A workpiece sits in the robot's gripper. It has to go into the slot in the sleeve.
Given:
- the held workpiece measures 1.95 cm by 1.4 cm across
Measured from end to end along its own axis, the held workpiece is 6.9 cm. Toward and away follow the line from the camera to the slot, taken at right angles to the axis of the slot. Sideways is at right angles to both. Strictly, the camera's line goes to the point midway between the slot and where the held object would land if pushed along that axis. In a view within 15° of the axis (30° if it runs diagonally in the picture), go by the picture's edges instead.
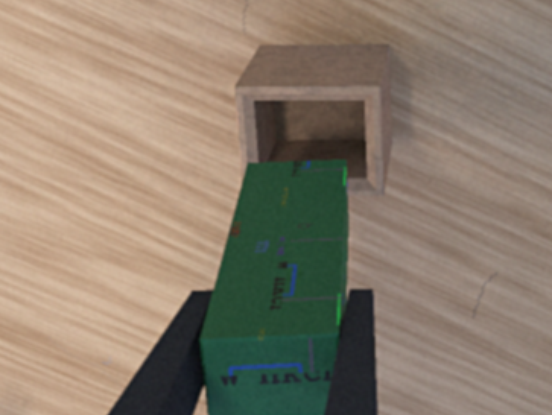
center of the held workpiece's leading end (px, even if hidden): [299, 192]
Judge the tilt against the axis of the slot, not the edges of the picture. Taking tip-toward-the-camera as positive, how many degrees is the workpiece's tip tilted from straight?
-2 degrees
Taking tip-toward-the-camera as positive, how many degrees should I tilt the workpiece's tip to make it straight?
2 degrees
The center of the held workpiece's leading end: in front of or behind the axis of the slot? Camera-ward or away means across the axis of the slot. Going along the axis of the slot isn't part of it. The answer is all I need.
behind
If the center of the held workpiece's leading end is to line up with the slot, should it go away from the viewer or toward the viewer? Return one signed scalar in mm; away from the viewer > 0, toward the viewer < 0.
-3.0
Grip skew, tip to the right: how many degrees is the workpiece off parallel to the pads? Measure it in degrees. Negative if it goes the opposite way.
-4
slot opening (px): [310, 143]
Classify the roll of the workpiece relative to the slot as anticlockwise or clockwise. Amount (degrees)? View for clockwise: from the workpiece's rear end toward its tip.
0°
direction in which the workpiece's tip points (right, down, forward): [-0.08, -0.34, 0.94]
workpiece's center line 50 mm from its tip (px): [281, 314]
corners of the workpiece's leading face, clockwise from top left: [249, 164], [344, 160], [346, 220], [254, 224]
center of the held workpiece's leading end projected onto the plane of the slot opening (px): [311, 157]
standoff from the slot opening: 19.6 mm
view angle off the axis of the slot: 22°
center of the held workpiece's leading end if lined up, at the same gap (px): [298, 177]
